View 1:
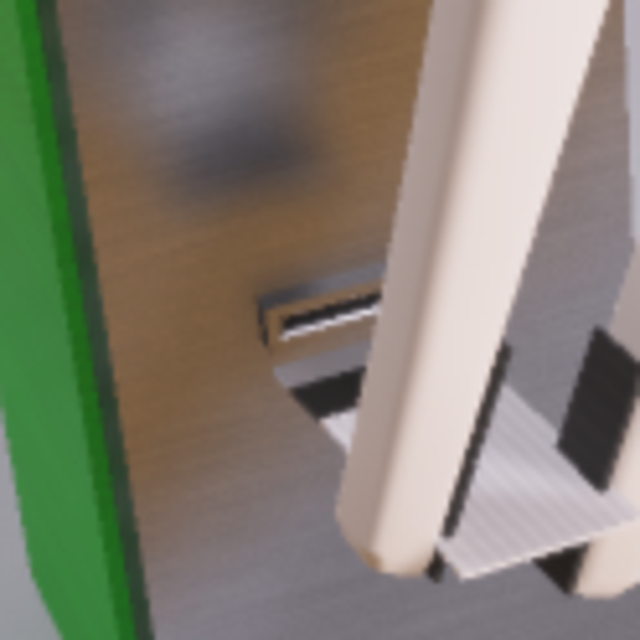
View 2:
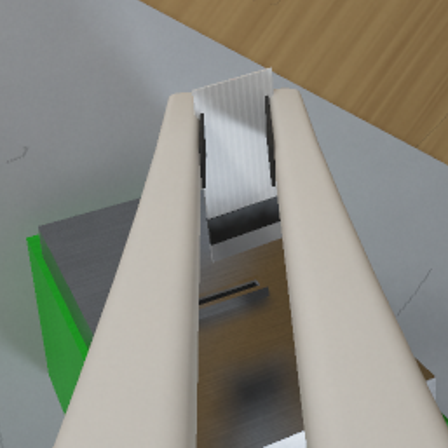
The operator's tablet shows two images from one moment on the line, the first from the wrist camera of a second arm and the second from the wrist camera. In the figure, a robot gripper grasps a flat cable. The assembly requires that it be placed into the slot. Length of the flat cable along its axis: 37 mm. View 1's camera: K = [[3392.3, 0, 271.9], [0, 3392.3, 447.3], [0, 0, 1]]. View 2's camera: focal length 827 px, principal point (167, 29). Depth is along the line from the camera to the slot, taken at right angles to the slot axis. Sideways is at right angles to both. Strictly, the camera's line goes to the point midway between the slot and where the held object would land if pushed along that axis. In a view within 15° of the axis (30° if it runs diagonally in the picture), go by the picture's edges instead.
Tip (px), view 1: (357, 347)
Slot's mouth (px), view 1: (370, 303)
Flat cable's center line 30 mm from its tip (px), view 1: (513, 505)
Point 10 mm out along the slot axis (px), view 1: (410, 363)
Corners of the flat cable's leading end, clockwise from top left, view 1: (273, 367), (439, 318), (440, 327), (274, 375)
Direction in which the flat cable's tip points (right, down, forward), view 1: [-0.38, -0.43, 0.82]
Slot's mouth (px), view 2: (221, 294)
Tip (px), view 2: (248, 248)
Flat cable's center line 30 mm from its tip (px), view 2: (235, 114)
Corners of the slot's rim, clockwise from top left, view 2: (182, 304), (254, 280), (258, 284), (185, 308)
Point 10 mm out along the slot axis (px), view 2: (217, 250)
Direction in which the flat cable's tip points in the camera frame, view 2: [0.12, 0.90, 0.41]
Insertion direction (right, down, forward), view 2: [0.09, 0.95, 0.29]
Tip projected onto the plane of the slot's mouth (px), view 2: (252, 297)
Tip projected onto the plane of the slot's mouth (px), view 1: (313, 280)
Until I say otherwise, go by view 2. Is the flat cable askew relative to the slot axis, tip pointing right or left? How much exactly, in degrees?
Right, 1 degree
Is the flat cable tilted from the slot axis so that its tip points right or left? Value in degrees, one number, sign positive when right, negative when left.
1
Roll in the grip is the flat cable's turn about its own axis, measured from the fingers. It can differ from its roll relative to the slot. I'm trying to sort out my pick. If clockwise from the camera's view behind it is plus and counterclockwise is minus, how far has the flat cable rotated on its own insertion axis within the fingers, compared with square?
-24°
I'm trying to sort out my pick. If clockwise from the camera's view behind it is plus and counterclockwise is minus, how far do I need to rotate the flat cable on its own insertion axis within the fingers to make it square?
24°
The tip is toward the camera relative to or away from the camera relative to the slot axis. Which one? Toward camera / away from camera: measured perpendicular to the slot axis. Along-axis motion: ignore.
Toward
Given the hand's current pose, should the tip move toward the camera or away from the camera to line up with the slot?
Away
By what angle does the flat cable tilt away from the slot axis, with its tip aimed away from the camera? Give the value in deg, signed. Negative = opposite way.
7
